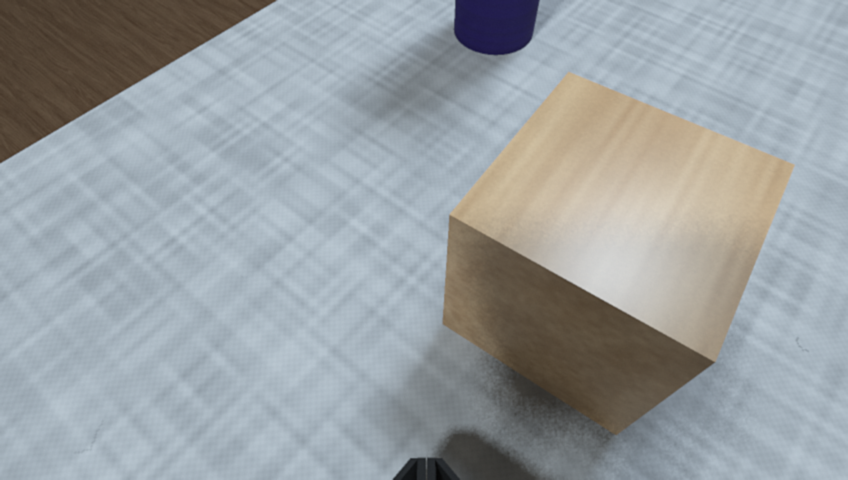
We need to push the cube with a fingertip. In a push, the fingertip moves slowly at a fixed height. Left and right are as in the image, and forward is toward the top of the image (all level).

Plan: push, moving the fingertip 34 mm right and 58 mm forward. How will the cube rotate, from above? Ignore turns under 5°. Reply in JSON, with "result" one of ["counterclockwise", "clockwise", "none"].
{"result": "clockwise"}
